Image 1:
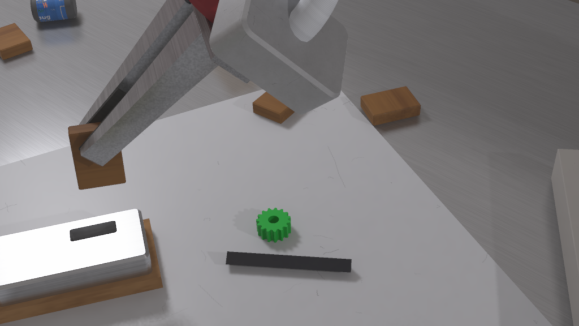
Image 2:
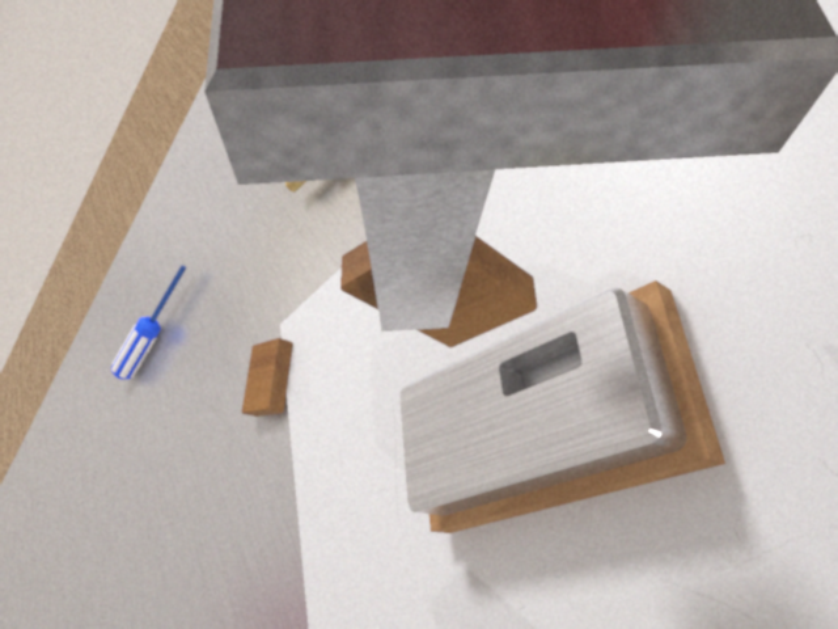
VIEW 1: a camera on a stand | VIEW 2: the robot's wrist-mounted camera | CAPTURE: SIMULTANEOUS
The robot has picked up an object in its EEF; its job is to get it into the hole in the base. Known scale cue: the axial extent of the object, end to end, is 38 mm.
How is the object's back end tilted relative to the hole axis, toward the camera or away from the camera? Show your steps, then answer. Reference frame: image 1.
If it were straight, the object would be seen about 50° from end-on
It's seen about 55° from end-on
Its back end leans 55 - 50 = 5° away from the camera, so its leading end points toward the camera
Answer: away
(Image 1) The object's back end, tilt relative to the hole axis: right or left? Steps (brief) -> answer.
Leading end at [102, 182]
30 mm back along its center line: [94, 138]
If it were straight, that would be at [92, 141]
The difference has a component of 3.5 px right
At about 1.84 px/mm, that's 3.5 / 1.84 = 1.9 mm
Its back end leans asin(1.9 / 30) = 4° that way, so its leading end points left
Answer: right
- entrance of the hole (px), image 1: [93, 230]
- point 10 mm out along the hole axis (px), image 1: [89, 219]
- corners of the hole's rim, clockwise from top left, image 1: [68, 229], [115, 219], [117, 232], [70, 242]
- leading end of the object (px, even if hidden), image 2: [491, 314]
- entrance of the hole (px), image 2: [538, 364]
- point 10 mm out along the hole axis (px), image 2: [516, 356]
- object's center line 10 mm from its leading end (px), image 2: [465, 298]
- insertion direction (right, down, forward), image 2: [0.72, 0.28, 0.63]
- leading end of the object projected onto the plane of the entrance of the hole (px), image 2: [572, 348]
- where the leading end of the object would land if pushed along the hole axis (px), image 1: [113, 226]
